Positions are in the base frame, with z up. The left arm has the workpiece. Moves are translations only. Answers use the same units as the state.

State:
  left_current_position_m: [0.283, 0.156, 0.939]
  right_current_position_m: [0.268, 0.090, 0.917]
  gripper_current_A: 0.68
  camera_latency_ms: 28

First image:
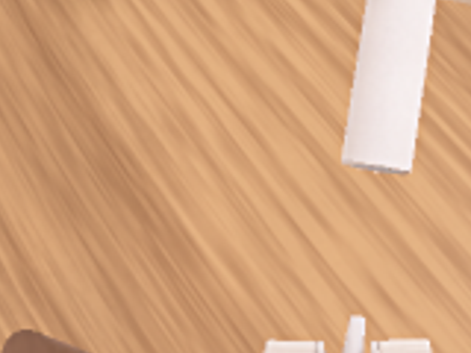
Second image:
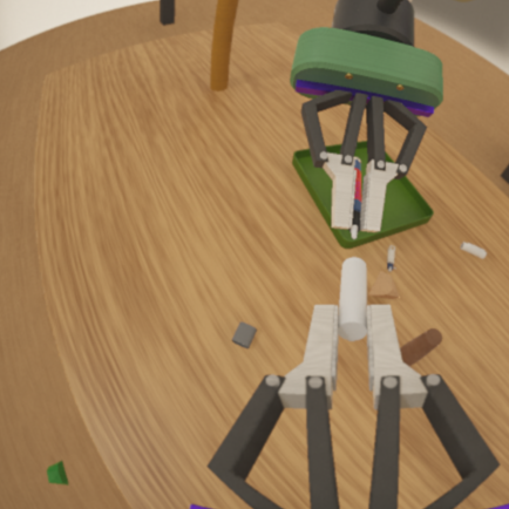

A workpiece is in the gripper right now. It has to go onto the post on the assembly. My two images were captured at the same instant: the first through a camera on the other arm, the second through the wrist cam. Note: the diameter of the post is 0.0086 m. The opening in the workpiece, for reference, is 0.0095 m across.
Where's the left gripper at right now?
[0.283, 0.156, 0.939]
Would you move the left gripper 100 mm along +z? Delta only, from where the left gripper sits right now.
[0.000, 0.000, 0.100]
